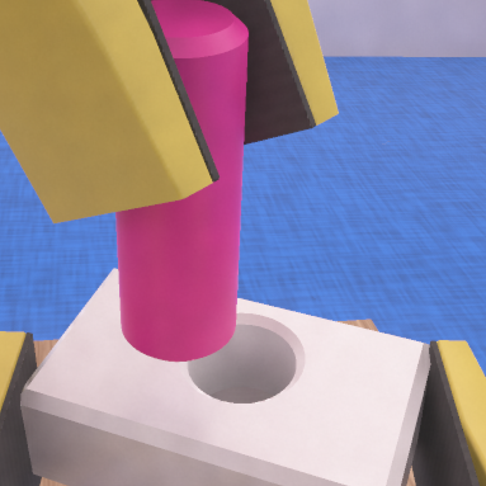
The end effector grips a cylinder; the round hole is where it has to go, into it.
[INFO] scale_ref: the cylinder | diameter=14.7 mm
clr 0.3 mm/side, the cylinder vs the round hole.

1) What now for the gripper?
Swing the cylinder's tail end 2.3° to the left and 2.3° toward the viewer, pivoting on its tip. Move the cylinder 8.3 mm to the right and 4.8 mm away from the viewer. Then slide it straight in.
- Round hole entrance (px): (241, 355)
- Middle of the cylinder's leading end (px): (178, 330)
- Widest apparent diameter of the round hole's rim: 110 px
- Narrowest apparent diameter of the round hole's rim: 79 px
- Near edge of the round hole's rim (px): (244, 397)
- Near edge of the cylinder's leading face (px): (178, 362)
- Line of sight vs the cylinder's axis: 49.2°
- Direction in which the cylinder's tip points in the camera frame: [-0.02, 0.86, 0.52]
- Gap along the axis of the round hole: 9.5 mm
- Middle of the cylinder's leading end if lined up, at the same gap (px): (241, 304)
